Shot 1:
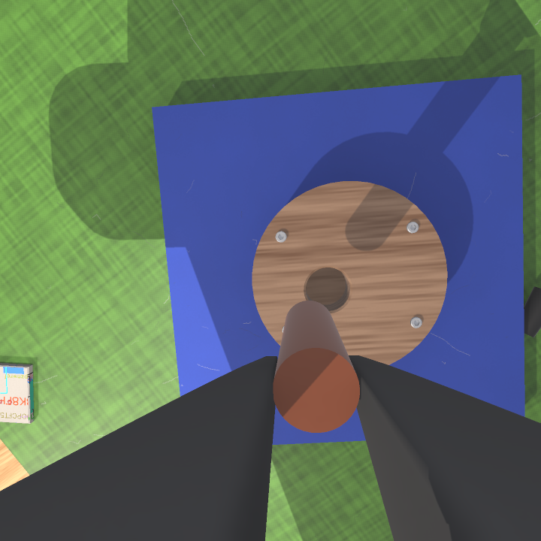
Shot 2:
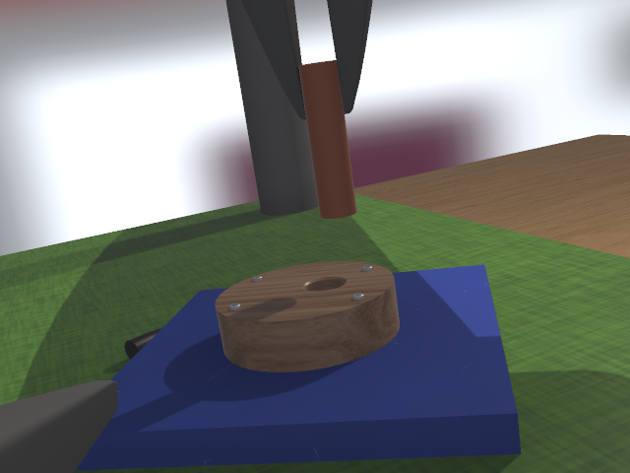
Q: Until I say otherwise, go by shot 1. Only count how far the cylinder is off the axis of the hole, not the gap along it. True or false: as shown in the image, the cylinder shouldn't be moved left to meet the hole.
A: True

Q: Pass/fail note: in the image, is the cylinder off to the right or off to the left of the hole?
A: Off to the left

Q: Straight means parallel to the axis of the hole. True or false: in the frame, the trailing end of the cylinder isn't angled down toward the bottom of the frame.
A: True

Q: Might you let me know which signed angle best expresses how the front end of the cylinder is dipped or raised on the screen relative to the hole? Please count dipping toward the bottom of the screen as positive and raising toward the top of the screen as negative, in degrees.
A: +2°

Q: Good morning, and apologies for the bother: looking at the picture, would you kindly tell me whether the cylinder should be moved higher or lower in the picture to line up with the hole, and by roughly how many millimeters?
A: Higher, by 8.5 mm
